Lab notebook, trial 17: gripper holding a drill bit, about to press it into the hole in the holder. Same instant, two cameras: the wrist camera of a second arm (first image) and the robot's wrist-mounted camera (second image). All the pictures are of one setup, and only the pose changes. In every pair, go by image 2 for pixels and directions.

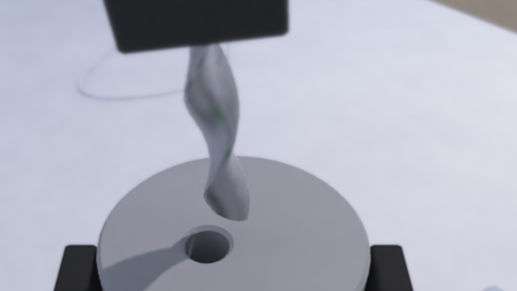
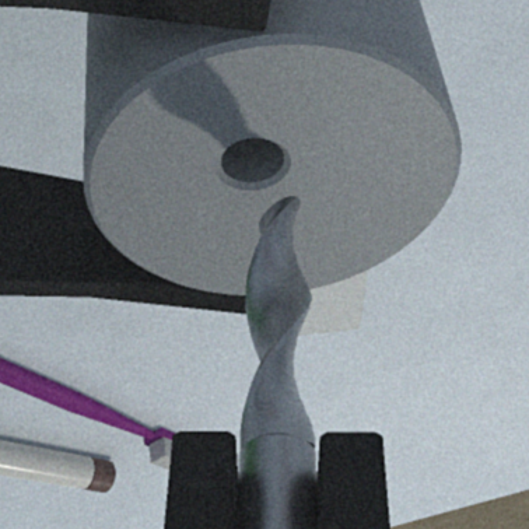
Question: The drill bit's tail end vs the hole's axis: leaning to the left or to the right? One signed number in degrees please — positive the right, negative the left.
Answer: -5.7
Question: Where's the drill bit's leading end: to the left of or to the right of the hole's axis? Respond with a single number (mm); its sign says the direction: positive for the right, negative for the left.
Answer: 2.9
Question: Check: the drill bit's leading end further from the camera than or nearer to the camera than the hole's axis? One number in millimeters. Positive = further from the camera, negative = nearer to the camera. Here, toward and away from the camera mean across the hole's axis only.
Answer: 5.1
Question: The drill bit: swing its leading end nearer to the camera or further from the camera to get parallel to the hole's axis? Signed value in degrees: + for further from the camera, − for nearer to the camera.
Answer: -6.4
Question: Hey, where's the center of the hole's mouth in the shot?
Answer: (253, 165)

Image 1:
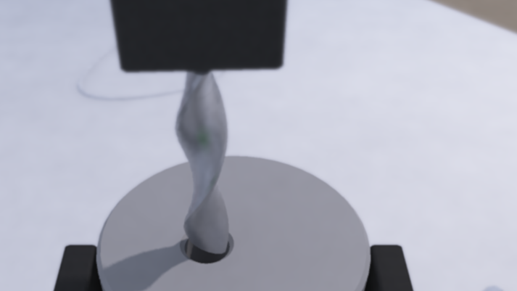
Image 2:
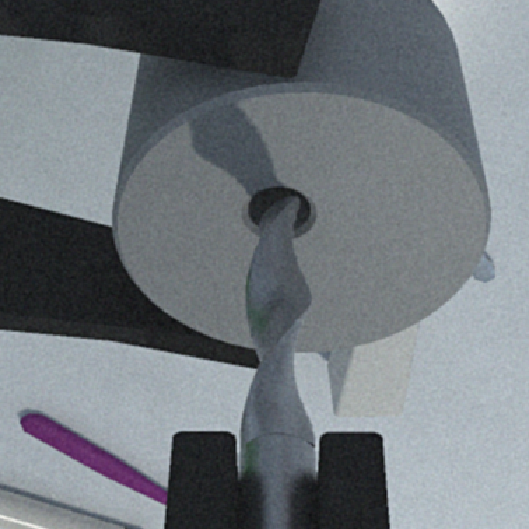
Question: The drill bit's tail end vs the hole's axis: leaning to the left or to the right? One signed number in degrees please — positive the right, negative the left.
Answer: 0.0
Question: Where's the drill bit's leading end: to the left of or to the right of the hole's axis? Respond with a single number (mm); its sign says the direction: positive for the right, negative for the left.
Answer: 0.0
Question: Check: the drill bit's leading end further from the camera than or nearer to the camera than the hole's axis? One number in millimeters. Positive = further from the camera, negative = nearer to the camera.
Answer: 0.0
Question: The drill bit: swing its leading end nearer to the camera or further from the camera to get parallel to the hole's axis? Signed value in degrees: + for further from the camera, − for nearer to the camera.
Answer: 0.0
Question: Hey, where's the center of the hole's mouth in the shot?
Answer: (279, 214)

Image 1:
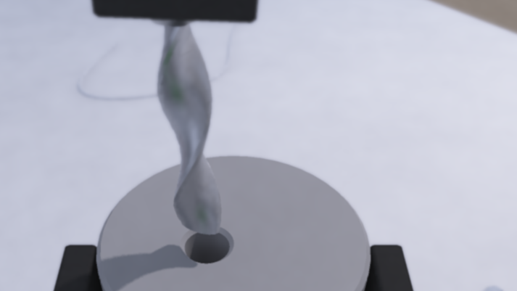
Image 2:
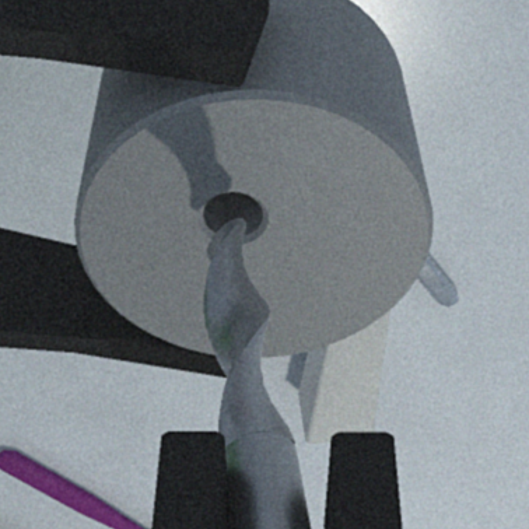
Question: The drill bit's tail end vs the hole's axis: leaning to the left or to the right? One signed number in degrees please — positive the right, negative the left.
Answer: 6.1
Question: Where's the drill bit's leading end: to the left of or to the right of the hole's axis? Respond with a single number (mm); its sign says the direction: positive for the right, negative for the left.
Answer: -1.0
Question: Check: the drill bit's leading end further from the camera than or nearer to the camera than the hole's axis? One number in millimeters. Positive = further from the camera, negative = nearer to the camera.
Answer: -1.2
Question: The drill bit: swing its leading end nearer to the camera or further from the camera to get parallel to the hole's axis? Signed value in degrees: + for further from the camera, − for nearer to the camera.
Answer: -3.1
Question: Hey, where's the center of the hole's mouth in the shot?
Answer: (233, 218)
